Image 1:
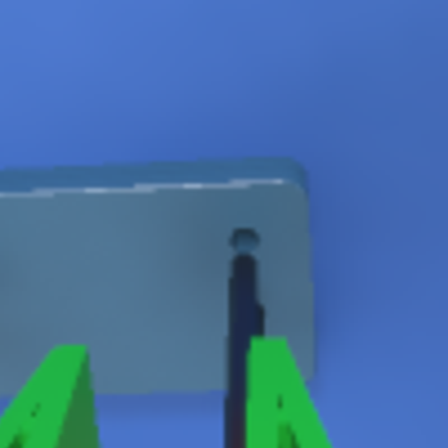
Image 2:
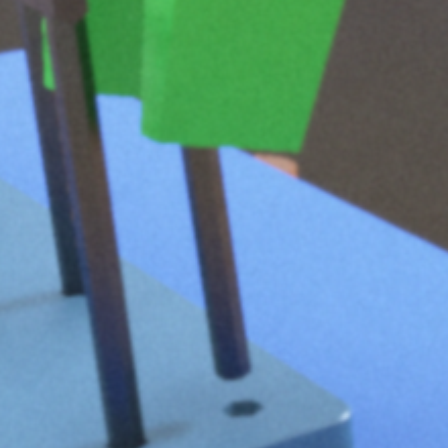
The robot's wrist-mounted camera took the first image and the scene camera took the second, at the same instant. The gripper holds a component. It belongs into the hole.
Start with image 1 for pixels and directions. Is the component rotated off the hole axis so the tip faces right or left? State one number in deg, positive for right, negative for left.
1

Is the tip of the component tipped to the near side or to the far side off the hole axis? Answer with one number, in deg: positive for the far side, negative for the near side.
-2

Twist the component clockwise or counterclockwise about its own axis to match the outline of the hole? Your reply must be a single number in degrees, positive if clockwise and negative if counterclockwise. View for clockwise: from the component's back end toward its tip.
0
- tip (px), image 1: (244,261)
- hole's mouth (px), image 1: (244,240)
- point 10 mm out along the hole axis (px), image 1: (244,285)
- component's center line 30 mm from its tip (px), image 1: (240,416)
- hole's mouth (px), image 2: (242,408)
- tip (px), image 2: (233,375)
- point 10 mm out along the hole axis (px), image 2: (233,324)
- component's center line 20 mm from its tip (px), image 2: (207,200)
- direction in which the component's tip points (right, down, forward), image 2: [0.06, 0.90, 0.43]
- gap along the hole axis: 4.2 mm
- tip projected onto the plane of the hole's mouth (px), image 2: (237,409)
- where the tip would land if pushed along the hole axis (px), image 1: (244,243)

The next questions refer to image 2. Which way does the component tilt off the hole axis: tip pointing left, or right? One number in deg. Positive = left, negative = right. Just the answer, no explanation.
-2

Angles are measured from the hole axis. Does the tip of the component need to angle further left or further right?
Further left

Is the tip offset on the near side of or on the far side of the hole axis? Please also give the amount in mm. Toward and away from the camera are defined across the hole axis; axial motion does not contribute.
near side, 0.1 mm
